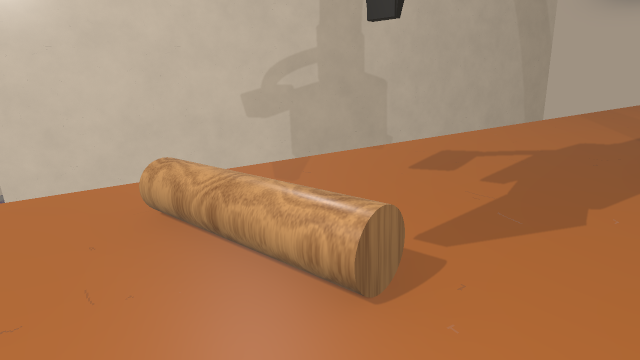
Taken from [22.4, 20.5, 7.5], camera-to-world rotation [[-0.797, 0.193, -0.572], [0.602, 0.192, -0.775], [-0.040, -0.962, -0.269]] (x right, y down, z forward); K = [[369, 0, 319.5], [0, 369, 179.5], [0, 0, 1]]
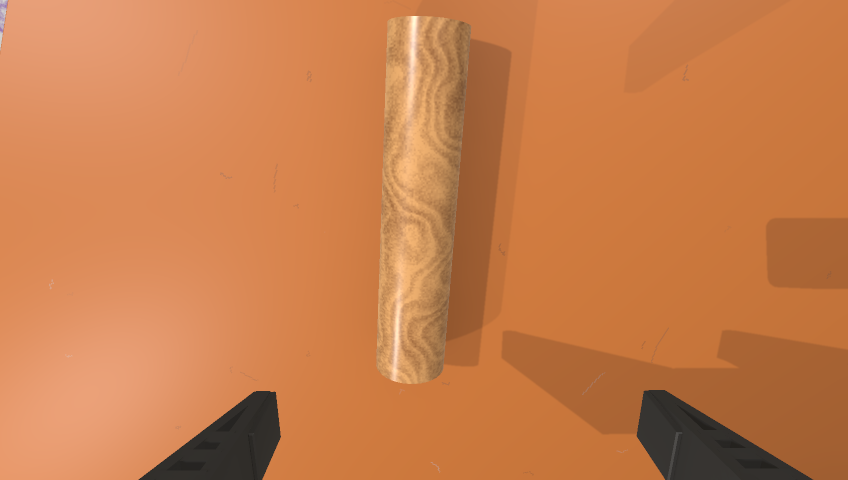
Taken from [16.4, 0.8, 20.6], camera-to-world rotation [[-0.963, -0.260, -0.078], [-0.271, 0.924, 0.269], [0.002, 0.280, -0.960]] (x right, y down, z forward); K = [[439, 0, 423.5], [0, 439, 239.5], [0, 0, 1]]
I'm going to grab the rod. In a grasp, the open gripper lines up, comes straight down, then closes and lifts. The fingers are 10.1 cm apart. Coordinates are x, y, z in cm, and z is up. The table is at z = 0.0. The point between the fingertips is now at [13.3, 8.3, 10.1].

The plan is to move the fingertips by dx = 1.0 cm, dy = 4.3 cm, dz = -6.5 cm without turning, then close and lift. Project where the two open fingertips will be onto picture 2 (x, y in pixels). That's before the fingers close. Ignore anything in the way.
[285, 392] and [511, 392]

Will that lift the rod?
No
